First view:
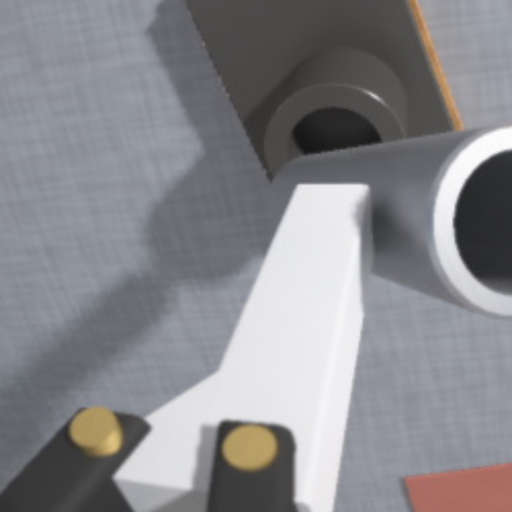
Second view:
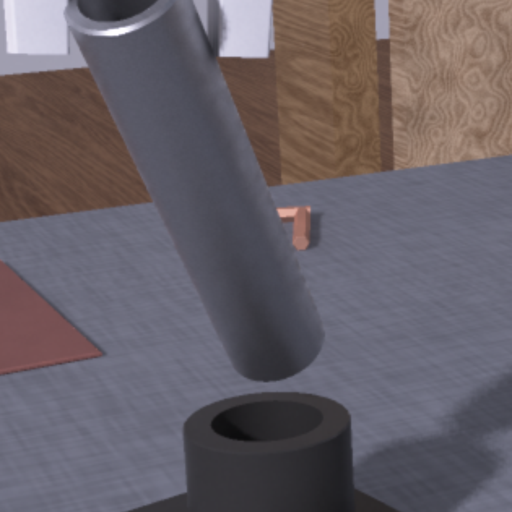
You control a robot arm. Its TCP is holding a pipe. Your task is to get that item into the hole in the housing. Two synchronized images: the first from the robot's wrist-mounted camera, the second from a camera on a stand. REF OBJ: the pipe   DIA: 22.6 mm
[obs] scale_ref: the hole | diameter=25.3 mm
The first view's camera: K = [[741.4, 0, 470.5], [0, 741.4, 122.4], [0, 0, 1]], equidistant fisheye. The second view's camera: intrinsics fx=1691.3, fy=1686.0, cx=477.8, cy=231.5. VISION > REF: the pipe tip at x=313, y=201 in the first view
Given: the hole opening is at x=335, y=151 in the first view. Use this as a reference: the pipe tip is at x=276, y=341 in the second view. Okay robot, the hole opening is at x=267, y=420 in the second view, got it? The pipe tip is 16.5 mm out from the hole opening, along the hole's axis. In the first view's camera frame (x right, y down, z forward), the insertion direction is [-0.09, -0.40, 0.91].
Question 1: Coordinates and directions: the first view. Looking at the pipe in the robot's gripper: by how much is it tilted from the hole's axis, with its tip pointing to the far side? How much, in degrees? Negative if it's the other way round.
31.7

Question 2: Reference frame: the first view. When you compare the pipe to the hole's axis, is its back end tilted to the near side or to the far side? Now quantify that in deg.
31.7° to the near side

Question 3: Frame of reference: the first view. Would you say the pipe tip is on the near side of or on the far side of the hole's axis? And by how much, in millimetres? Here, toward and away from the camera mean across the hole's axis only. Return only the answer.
6 mm to the far side

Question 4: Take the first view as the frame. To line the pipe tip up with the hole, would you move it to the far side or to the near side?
near side

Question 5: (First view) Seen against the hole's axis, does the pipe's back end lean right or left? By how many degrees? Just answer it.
13.2° right

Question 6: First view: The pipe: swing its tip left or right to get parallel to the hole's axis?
right
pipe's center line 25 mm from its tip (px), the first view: x=339, y=204
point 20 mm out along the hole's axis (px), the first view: x=328, y=188
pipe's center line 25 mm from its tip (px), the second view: x=245, y=271
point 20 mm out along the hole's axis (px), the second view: x=262, y=336
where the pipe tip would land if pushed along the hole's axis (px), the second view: x=280, y=409
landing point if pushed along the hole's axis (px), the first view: x=320, y=169

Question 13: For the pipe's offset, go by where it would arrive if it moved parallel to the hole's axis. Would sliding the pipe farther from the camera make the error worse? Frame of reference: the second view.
Yes

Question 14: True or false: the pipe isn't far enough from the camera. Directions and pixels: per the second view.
False

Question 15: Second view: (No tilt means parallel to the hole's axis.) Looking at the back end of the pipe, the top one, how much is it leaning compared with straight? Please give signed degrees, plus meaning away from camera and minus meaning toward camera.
-31.6°

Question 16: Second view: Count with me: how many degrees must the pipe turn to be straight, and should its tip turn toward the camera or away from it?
31.6 degrees, toward the camera.
